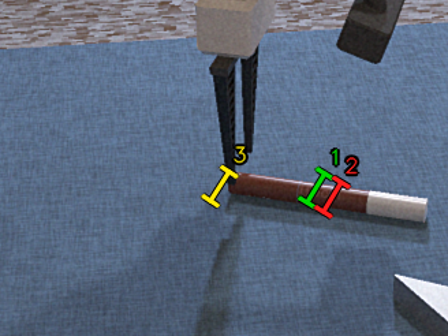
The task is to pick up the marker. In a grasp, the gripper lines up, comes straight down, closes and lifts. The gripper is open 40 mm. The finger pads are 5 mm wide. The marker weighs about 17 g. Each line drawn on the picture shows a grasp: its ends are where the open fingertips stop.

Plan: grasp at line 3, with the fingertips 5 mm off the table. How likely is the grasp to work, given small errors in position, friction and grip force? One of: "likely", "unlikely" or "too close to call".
unlikely
